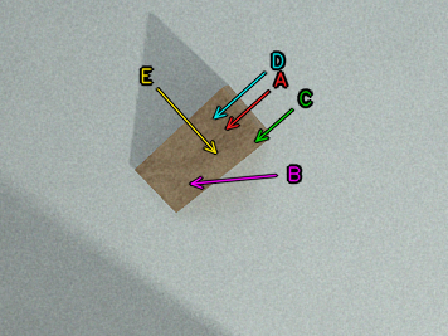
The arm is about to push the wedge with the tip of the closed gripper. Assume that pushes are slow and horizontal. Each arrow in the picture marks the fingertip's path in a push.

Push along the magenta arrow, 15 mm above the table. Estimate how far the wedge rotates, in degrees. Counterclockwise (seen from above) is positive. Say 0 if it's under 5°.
-15
